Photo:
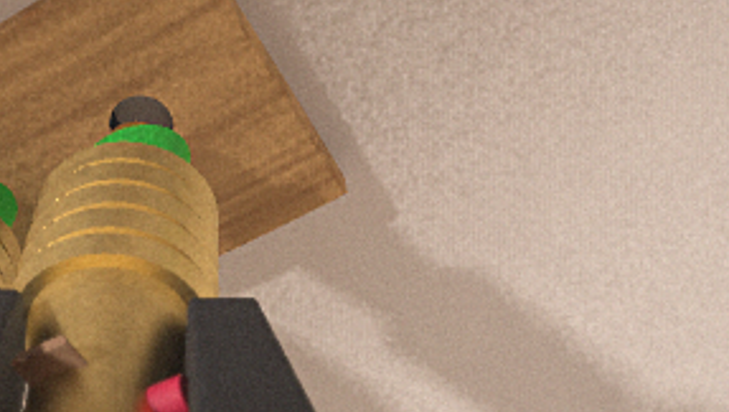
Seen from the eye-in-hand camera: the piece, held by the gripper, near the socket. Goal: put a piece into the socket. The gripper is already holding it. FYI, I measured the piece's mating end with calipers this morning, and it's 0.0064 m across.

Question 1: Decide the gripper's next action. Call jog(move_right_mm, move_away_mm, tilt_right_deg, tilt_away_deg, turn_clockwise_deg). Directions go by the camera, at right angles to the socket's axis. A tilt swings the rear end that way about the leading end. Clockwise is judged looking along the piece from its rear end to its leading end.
jog(0.0, 0.0, -3, -1, 0)

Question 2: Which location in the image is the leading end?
(137, 143)

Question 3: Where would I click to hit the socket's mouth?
(141, 124)

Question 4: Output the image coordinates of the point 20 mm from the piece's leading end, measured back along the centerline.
(121, 257)

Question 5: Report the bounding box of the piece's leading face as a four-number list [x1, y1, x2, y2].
[113, 121, 162, 164]

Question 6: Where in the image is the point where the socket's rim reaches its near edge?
(147, 96)

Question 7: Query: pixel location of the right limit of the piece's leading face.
(161, 147)

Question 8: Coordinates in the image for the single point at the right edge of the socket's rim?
(172, 131)

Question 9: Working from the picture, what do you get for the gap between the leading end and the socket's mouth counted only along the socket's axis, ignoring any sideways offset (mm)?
4.3

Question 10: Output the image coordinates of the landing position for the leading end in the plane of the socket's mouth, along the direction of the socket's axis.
(141, 124)

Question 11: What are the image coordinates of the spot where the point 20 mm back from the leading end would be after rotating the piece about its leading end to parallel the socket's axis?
(112, 250)
